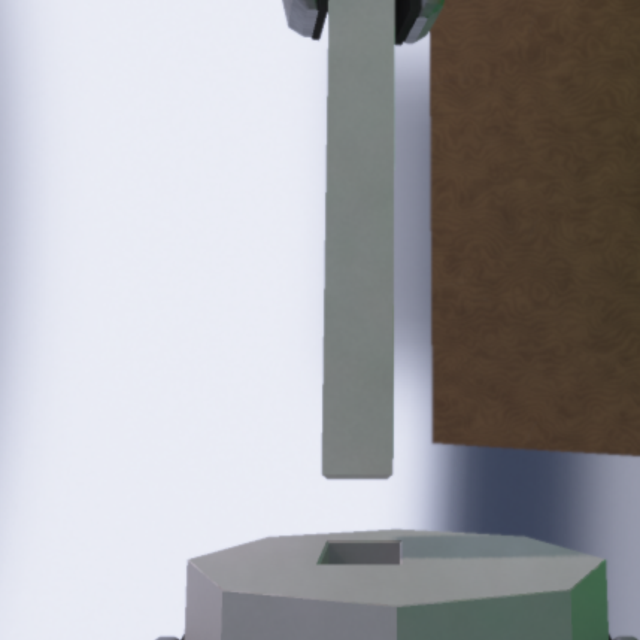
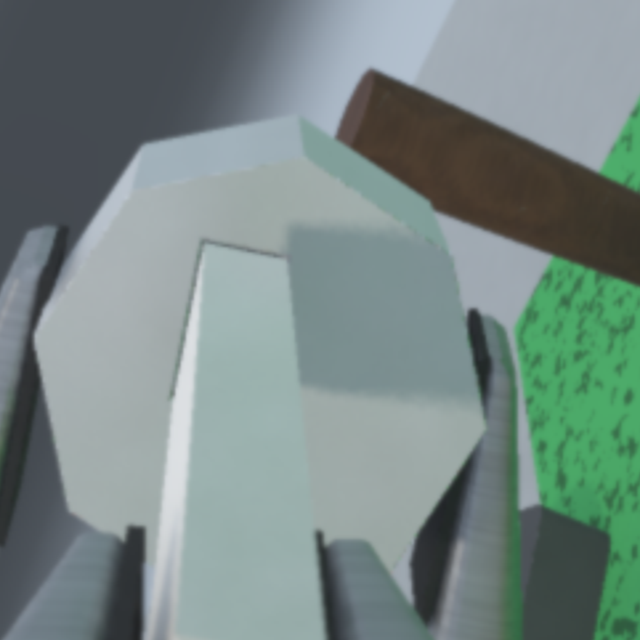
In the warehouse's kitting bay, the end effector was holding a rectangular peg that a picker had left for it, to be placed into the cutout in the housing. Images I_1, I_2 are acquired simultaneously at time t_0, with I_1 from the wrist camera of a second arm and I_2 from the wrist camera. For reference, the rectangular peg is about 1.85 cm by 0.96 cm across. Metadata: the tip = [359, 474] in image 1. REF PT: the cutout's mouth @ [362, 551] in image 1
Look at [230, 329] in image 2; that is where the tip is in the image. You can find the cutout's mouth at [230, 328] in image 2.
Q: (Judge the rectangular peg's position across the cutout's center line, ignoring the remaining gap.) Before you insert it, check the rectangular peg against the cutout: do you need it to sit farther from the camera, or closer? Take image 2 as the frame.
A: Farther
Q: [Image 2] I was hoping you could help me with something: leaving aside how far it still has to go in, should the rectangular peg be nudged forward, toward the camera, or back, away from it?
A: back
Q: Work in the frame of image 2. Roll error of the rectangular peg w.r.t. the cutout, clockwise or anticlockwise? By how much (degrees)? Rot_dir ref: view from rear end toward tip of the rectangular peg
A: 0°
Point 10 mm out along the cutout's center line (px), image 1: [362, 476]
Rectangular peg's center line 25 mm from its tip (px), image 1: [361, 299]
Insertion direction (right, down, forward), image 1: [0.00, 0.98, -0.17]
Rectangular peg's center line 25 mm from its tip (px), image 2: [228, 408]
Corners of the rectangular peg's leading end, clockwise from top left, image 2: [209, 248], [279, 262], [250, 410], [180, 396]
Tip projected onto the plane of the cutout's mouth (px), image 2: [230, 302]
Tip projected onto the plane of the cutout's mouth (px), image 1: [359, 548]
